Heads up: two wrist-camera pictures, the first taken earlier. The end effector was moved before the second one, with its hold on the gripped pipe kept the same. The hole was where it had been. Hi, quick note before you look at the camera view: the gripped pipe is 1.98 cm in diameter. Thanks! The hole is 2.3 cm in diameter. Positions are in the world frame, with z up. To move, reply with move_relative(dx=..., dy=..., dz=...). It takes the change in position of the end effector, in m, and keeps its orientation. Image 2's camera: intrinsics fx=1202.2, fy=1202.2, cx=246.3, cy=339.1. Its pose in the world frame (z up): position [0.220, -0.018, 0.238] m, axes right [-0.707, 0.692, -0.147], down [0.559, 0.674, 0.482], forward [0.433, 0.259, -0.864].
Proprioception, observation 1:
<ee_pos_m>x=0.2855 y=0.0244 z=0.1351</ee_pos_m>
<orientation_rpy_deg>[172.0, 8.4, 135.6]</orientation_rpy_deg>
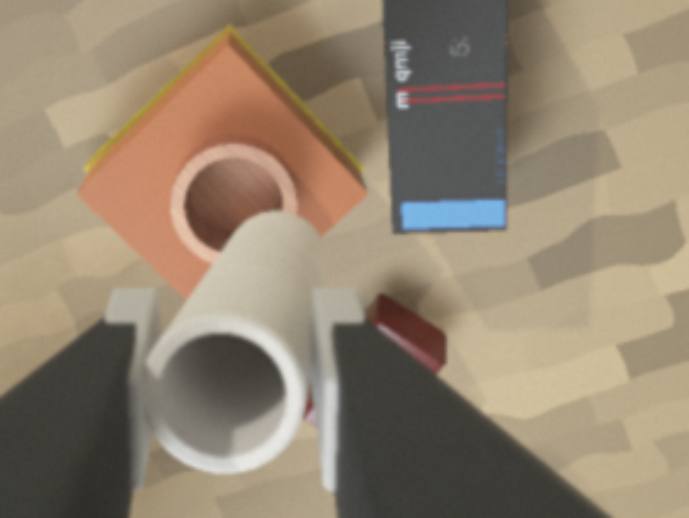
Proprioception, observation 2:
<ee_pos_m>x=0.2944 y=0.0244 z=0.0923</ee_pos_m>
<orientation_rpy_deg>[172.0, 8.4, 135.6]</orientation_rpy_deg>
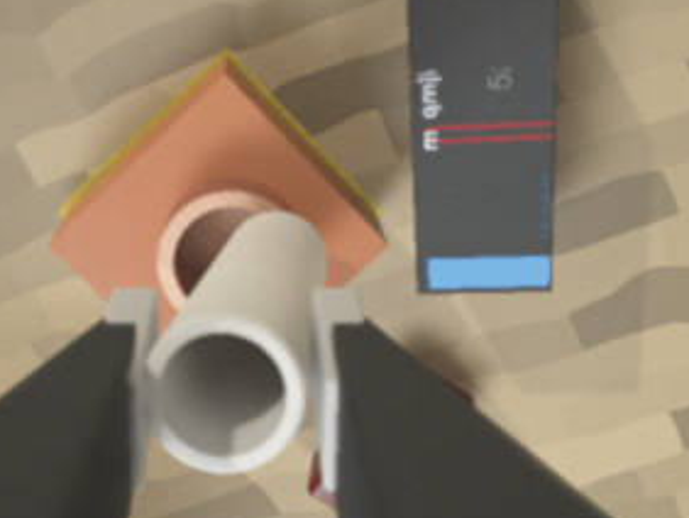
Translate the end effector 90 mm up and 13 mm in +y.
move_relative(dx=0.0000, dy=0.0130, dz=0.0900)
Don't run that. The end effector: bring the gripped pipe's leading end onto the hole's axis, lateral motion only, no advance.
move_relative(dx=0.0068, dy=-0.0054, dz=0.0014)
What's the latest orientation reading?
[172.0, 8.4, 135.6]
